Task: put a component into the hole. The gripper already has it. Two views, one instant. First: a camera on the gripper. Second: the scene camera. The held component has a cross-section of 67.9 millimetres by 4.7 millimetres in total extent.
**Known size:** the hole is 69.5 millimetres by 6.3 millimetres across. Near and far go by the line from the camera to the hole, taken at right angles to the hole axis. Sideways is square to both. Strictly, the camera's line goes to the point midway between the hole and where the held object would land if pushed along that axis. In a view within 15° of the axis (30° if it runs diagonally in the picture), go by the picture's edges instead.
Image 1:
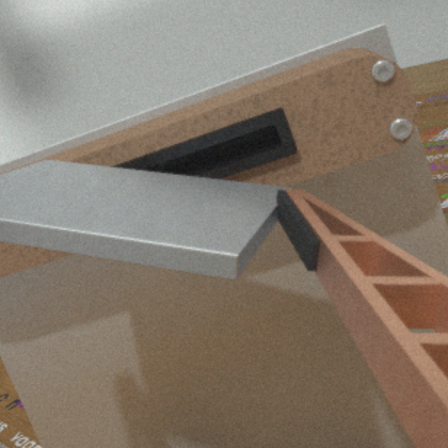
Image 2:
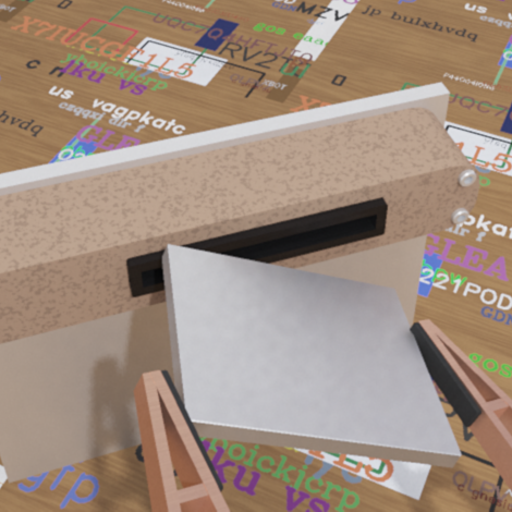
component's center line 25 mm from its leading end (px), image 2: (300, 338)
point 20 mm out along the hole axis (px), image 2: (286, 302)
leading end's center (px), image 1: (160, 181)
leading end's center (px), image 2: (283, 273)
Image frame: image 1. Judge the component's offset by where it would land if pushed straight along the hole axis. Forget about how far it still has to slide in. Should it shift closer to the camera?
No
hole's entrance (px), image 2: (263, 249)
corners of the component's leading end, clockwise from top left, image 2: (167, 243), (394, 288), (387, 299), (161, 257)
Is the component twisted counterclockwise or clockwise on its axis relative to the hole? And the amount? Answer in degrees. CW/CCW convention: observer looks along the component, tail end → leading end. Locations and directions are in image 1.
23 degrees clockwise
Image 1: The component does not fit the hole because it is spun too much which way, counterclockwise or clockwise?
clockwise
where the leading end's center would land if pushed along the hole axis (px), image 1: (165, 171)
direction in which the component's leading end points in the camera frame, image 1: [0.36, -0.18, 0.92]
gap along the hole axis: 10 mm
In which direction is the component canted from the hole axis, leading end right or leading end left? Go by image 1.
right
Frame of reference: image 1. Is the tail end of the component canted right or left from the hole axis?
left
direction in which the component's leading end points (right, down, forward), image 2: [-0.18, -0.52, 0.83]
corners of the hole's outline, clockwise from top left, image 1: (44, 203), (275, 124), (282, 145), (52, 223)
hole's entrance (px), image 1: (158, 175)
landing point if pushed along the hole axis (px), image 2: (270, 246)
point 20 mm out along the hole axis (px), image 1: (147, 195)
